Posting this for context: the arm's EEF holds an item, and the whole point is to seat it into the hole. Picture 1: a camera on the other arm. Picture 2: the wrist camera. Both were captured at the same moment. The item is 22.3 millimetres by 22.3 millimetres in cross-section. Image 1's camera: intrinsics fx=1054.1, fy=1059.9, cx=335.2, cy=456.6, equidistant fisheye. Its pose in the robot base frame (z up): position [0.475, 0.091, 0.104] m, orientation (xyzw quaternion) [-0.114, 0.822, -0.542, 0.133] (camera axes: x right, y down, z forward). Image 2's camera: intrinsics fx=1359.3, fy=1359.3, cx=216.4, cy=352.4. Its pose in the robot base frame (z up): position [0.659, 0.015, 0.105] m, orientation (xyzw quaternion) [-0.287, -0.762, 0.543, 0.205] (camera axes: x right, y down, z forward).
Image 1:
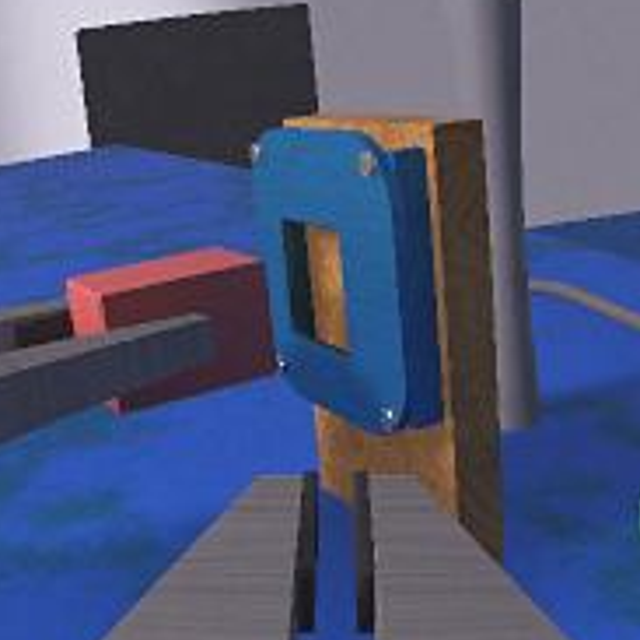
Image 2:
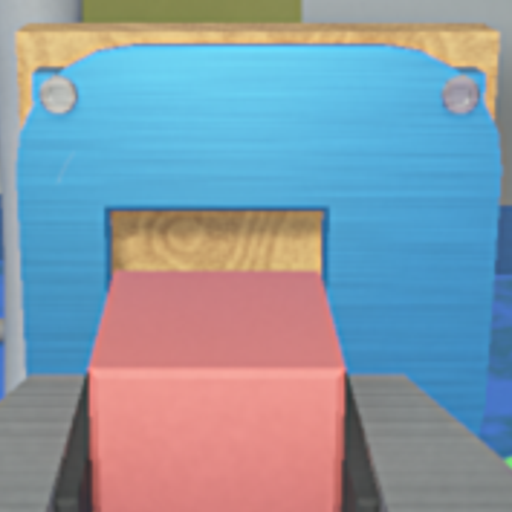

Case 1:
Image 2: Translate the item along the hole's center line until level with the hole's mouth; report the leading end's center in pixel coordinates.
(216, 325)
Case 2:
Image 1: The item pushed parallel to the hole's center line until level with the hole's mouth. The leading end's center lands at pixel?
(312, 293)
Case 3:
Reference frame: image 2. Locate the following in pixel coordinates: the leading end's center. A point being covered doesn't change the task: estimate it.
(216, 364)
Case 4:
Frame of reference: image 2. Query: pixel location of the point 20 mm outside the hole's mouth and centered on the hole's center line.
(216, 369)
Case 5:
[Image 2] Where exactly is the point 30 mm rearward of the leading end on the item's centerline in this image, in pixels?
(216, 473)
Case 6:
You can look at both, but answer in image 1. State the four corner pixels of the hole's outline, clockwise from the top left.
(277, 219), (336, 232), (348, 359), (290, 334)
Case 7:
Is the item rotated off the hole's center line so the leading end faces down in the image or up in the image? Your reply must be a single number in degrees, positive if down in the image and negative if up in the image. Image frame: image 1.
0
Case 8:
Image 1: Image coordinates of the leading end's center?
(248, 307)
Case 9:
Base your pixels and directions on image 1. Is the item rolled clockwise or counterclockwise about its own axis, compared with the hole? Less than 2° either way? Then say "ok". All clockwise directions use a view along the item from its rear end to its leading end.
ok
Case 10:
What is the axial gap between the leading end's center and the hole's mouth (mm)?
14.4 mm
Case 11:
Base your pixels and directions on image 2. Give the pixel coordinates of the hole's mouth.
(216, 314)
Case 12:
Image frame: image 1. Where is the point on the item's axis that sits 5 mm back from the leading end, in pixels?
(225, 312)
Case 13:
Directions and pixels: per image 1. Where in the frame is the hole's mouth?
(311, 286)
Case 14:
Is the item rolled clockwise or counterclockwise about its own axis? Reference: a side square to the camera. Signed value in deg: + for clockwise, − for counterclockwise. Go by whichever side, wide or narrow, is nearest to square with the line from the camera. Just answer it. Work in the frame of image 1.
+15
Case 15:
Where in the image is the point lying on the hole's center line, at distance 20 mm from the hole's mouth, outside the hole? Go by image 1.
(222, 306)
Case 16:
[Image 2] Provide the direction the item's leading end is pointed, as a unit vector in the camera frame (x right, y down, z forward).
[0.00, -0.33, 0.95]
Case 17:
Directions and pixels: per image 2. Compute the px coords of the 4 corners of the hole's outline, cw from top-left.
(110, 212), (323, 212), (318, 411), (115, 411)
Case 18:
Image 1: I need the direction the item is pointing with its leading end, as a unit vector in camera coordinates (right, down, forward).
[0.87, -0.26, 0.42]
